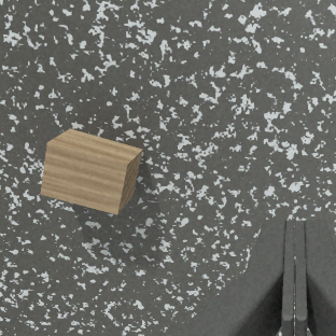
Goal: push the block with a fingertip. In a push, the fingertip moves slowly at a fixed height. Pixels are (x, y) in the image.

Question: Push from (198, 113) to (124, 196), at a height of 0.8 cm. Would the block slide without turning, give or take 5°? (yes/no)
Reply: no
